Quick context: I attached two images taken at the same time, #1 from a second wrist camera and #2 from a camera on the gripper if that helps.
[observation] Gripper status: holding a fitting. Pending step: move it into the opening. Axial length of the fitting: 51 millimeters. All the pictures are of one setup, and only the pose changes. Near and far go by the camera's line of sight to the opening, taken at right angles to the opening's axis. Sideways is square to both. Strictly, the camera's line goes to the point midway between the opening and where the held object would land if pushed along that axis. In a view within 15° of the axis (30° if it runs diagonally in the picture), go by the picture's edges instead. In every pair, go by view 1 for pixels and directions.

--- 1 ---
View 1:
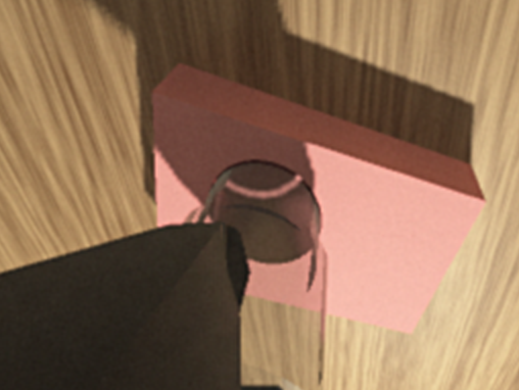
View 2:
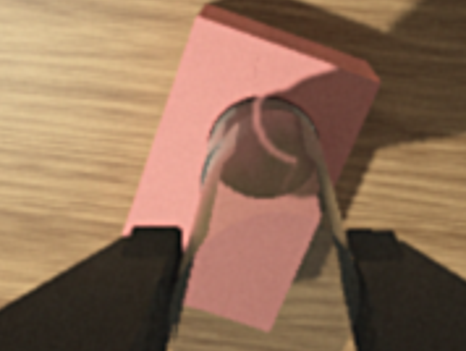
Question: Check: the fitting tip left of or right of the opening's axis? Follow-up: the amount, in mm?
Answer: 0.0 mm
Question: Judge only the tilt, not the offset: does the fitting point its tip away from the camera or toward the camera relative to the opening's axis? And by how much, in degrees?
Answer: 0 deg
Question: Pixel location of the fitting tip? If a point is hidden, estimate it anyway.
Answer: (265, 217)
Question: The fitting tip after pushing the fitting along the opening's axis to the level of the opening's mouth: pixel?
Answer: (265, 216)

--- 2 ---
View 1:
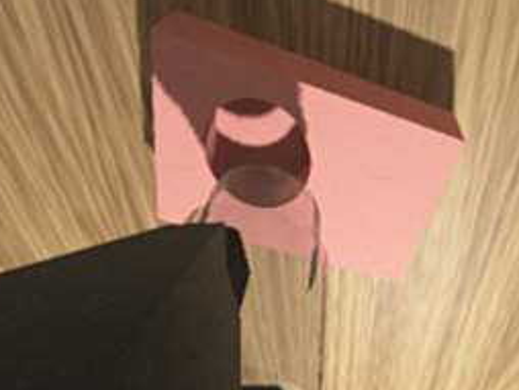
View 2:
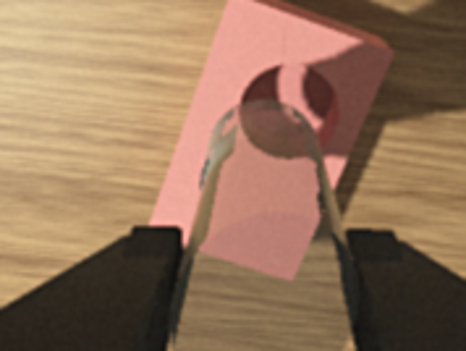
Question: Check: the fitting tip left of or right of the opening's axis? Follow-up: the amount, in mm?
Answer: right, 5.3 mm
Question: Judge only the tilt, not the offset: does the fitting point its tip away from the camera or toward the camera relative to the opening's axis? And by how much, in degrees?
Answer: 0 deg
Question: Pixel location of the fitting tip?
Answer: (266, 217)
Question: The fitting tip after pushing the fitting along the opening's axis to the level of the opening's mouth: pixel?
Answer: (275, 184)

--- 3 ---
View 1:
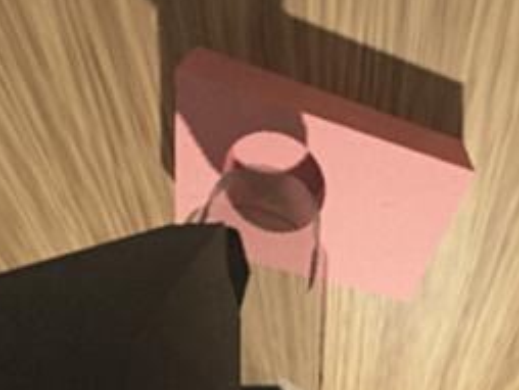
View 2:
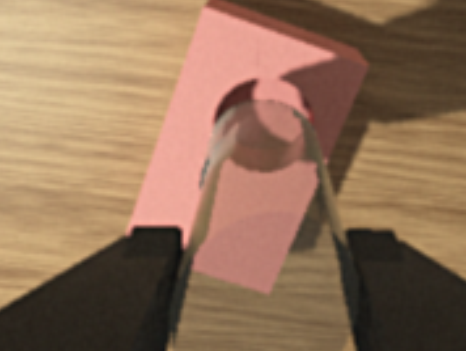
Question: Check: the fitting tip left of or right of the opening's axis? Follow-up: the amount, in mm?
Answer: 0.0 mm
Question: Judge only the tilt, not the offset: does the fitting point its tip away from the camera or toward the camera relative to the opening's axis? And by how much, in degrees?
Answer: 0 deg
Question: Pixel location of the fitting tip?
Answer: (266, 217)
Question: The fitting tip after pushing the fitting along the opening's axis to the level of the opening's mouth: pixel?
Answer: (274, 187)
